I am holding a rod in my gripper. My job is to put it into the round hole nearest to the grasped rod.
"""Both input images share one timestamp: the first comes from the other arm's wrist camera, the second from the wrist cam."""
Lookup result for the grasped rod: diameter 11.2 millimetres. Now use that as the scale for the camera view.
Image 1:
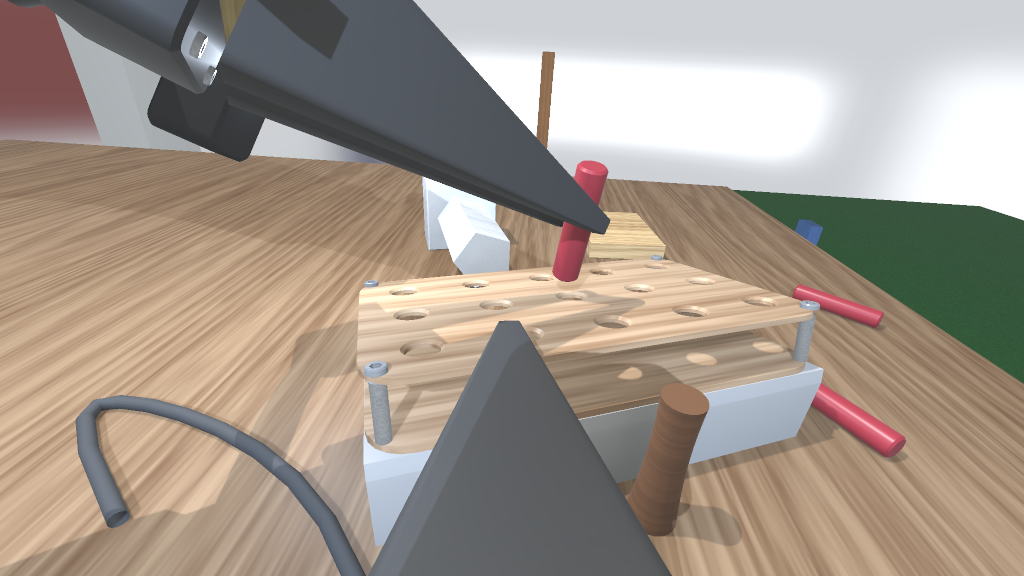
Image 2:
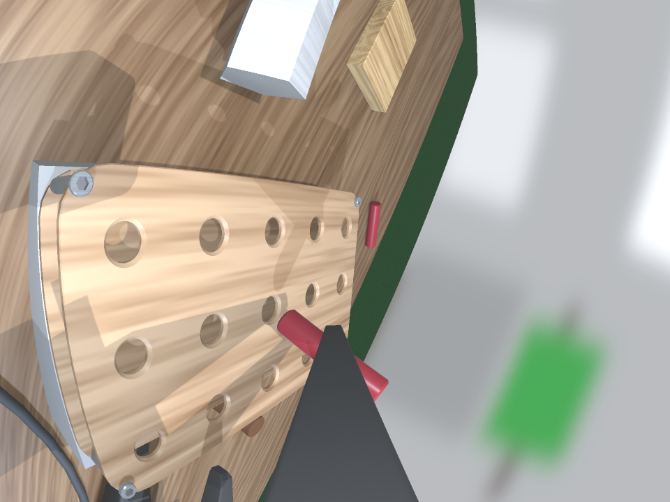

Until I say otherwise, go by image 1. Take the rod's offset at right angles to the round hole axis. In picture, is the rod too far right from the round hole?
No

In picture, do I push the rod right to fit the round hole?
Yes

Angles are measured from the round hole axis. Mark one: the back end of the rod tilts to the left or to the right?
right

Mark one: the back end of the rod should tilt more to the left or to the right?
left

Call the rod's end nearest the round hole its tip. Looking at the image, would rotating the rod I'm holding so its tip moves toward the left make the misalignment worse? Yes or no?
Yes

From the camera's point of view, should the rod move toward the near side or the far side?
Toward the far side.

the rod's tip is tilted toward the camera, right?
no

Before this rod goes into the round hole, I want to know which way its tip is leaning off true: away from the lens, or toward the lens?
Away from the lens

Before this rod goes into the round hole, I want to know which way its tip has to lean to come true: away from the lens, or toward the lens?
Toward the lens
